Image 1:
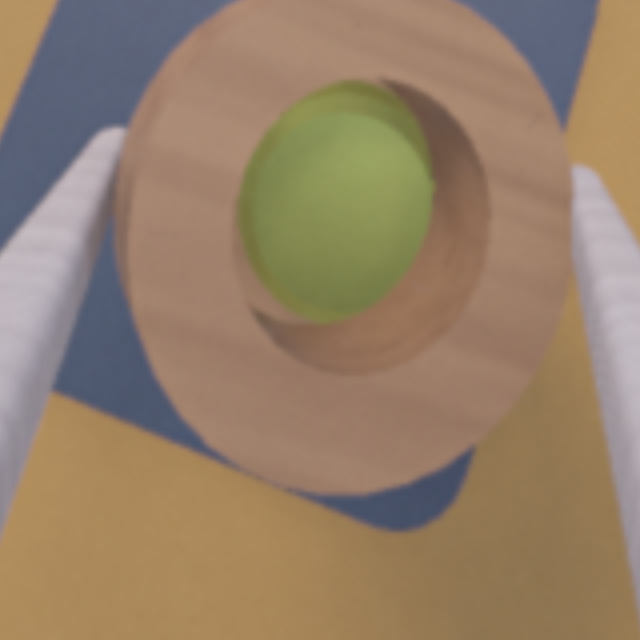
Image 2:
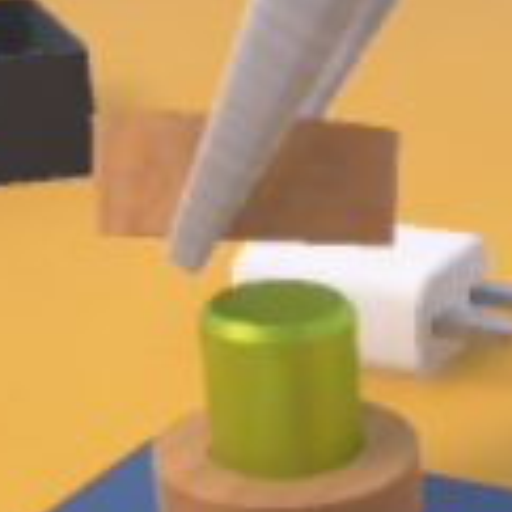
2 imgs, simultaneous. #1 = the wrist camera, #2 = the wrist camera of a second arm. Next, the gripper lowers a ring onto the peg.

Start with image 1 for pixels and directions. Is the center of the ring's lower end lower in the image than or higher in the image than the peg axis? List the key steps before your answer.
Leading end at (321, 191), peg at (343, 209)
Gap along the axis ≈ 10.3 mm
Pushed straight on, it lands at (324, 177)
Its miss has a component of 32.1 px toward the top of the picture
Scale that way ≈ 9.08 px/mm
Offset = 32.1 / 9.08 = 3.5 mm
=> higher
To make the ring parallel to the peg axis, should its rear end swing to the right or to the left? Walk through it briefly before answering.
Leading end at (321, 191)
10 mm back along its center line: (347, 208)
If it were straight, that would be at (318, 206)
The difference has a component of 28.3 px to the right
At about 9.68 px/mm, that's 28.3 / 9.68 = 2.9 mm
Its rear end leans asin(2.9 / 10) = 17° that way, so its leading end points to the left
=> left
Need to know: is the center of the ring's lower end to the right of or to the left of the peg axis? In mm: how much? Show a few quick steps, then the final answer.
Leading end at (321, 191), peg at (343, 209)
Gap along the axis ≈ 10.3 mm
Pushed straight on, it lands at (324, 177)
Its miss has a component of 19.3 px to the left
Scale that way ≈ 8.3 px/mm
Offset = 19.3 / 8.3 = 2.3 mm
=> left, 2.3 mm
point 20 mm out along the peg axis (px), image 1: (341, 243)
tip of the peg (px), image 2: (276, 301)
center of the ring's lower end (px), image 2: (247, 240)
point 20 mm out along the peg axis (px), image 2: (268, 172)
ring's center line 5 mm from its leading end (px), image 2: (247, 206)
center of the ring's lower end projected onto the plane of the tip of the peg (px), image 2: (252, 305)
